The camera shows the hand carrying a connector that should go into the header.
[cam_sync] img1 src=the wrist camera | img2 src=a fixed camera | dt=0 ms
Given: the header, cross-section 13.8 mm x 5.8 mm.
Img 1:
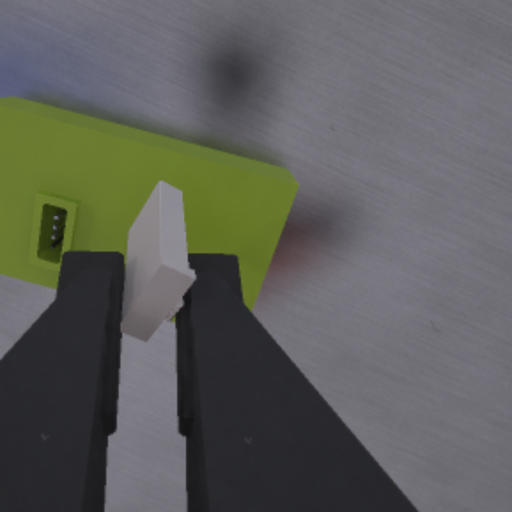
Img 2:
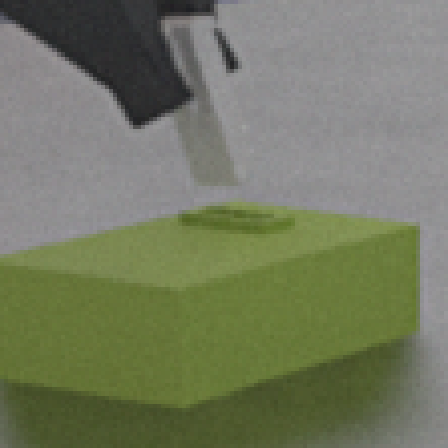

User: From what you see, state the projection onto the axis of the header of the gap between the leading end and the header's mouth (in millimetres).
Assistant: 11 mm

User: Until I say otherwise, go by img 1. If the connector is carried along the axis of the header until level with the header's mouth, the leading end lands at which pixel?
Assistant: [162, 199]

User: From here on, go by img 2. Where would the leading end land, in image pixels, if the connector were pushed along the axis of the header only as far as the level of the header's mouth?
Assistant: [228, 243]

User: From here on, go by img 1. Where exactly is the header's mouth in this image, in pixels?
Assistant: [51, 234]

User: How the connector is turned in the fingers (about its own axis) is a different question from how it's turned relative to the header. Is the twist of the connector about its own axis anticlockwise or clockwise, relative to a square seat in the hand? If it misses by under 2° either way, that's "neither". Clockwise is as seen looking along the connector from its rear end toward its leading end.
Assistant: Clockwise

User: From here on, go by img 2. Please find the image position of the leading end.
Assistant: [227, 178]

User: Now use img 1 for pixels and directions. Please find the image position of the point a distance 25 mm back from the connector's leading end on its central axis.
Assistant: [153, 293]

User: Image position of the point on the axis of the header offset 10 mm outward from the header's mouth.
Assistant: [35, 248]

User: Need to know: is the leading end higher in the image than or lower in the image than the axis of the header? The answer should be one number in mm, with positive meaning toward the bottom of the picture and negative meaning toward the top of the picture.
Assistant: -9

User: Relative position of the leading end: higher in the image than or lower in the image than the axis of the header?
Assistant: Higher

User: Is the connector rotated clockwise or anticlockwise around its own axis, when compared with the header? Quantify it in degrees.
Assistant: Clockwise, 17°

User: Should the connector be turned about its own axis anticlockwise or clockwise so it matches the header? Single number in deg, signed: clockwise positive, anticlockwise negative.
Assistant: -17

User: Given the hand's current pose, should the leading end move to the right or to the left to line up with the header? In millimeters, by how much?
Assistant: Left, 26 mm

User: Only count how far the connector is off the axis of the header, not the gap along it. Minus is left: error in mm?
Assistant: 26 mm

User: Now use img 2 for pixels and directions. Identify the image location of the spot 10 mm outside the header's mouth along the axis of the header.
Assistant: [236, 158]

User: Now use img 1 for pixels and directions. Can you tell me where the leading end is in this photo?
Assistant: [154, 212]

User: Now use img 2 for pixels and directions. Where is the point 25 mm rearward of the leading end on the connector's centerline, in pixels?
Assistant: [181, 39]

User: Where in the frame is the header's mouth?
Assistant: [236, 213]

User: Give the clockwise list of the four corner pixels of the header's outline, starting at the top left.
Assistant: [194, 211], [214, 206], [279, 215], [259, 220]

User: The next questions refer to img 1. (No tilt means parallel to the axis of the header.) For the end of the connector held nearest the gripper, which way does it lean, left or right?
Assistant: right

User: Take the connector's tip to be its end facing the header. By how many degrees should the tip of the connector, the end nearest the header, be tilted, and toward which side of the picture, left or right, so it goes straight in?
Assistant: 8° to the right

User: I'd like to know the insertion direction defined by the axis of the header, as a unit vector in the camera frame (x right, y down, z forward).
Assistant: [0.15, -0.43, 0.89]

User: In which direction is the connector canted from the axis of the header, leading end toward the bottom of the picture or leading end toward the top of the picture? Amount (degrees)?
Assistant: Up, 15°

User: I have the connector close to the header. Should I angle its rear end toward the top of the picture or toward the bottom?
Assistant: Top

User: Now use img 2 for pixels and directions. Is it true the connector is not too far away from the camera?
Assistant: Yes

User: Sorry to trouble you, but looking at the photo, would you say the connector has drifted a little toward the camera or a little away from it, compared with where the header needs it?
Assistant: toward

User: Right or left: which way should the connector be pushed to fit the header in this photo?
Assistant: It should be pushed to the right.
